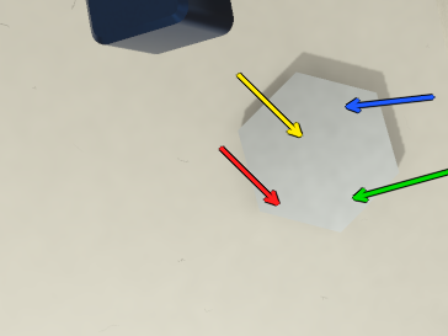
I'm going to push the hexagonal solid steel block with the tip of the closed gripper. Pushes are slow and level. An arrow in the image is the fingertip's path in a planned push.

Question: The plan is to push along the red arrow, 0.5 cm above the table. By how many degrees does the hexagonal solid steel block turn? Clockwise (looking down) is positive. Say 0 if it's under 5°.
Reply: -18
